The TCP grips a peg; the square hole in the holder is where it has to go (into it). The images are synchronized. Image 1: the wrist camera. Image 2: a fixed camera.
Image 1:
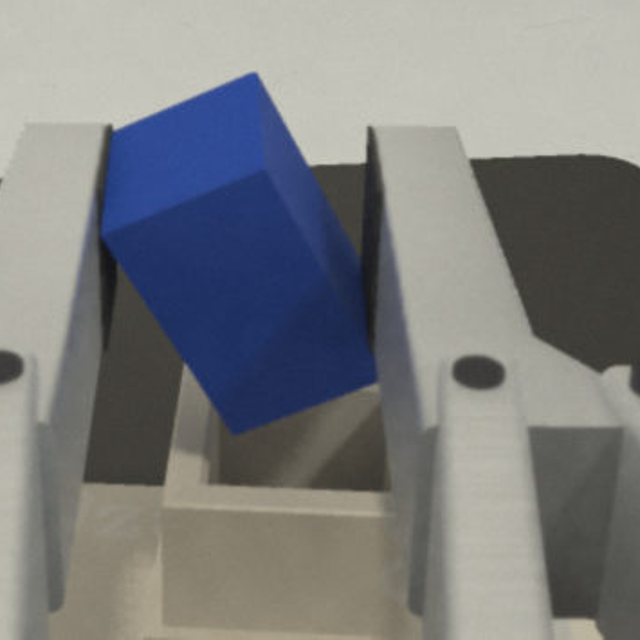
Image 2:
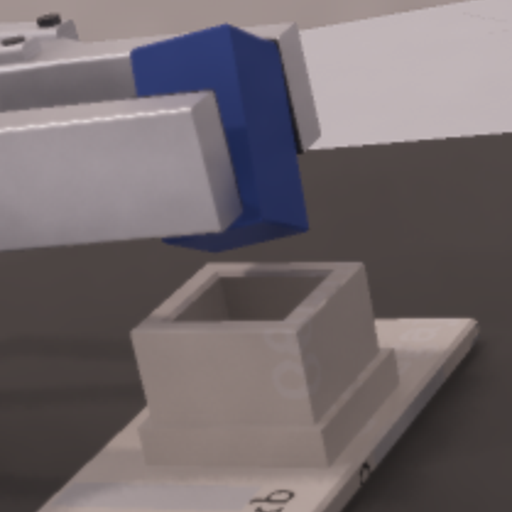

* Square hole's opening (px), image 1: (302, 430)
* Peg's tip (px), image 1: (305, 356)
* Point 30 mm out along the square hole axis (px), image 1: (309, 210)
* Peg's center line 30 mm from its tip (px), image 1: (193, 171)
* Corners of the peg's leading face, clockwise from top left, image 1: (235, 333), (366, 282), (382, 381), (239, 434)
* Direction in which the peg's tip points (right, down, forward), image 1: [0.43, 0.74, 0.51]
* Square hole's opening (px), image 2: (249, 295)
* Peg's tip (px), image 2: (237, 238)
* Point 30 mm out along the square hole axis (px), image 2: (214, 129)
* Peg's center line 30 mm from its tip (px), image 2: (207, 66)
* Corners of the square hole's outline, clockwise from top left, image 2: (167, 319), (219, 272), (328, 271), (280, 319)
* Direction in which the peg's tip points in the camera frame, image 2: [0.17, 0.99, 0.05]
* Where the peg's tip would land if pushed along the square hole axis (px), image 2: (249, 295)
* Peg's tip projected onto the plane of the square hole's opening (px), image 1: (302, 430)
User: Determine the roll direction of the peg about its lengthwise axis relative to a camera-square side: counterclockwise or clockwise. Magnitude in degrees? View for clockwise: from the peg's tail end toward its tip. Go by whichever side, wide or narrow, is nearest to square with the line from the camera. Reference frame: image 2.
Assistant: Clockwise, 25°
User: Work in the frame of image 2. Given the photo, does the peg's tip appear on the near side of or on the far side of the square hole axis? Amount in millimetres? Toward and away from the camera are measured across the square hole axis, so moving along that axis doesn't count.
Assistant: Near side, 0.1 mm
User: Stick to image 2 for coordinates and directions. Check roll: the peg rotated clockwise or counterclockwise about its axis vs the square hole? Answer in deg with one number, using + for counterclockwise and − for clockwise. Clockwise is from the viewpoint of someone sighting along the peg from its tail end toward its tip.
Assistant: 3
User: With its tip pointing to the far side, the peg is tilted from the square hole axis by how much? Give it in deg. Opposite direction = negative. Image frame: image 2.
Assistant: -28
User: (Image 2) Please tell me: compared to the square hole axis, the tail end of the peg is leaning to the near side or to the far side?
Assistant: Far side
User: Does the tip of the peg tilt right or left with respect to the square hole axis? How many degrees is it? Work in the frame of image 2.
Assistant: Left, 2°
